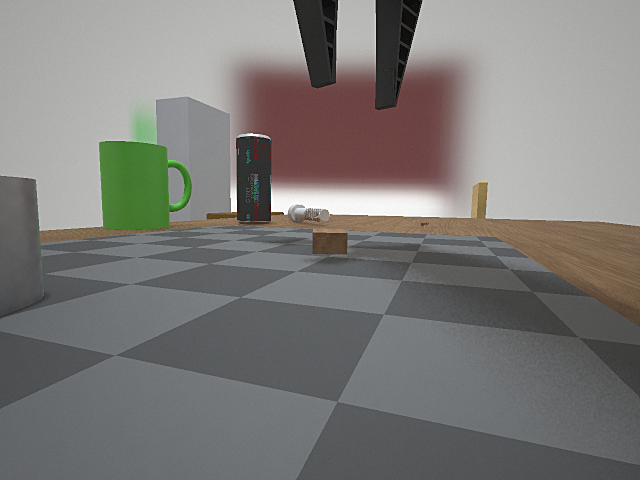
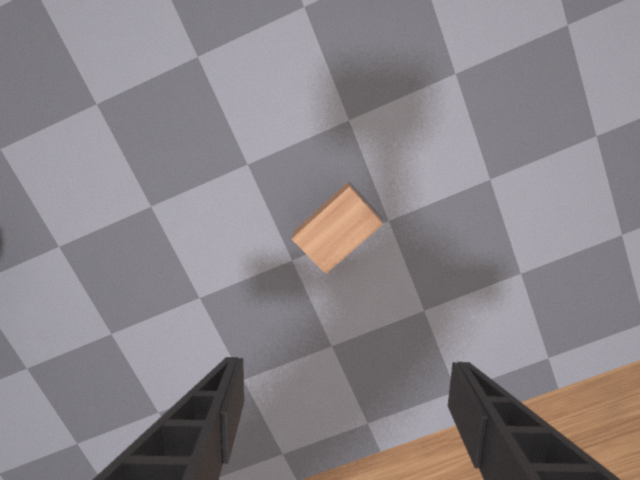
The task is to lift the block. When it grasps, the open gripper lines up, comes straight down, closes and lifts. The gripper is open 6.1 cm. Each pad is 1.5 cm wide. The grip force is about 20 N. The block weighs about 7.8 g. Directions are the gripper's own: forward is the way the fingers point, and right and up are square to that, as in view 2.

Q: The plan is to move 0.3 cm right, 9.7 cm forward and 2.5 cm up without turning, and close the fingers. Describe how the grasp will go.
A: It's held firmly, and lifts cleanly.

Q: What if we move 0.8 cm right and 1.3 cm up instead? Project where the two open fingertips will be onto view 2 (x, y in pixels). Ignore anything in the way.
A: (272, 340) and (482, 344)

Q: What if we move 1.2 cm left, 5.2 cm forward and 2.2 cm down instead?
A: (235, 356) and (381, 359)

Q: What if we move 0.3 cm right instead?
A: (254, 380) and (459, 384)

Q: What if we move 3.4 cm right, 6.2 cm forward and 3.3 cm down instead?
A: (343, 367) and (479, 370)

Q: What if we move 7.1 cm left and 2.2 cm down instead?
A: (14, 439) and (212, 442)

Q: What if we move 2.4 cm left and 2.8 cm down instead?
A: (167, 457) and (362, 460)
